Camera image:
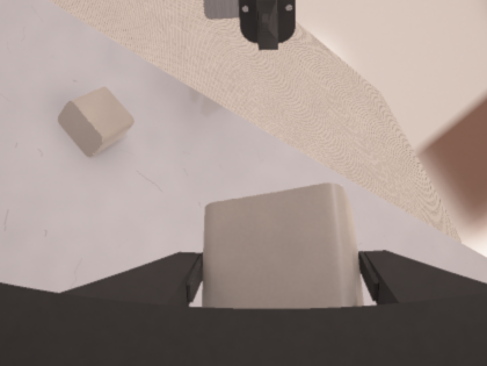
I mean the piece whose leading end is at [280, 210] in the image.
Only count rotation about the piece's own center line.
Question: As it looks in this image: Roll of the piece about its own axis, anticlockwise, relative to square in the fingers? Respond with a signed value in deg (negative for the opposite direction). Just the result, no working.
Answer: 16
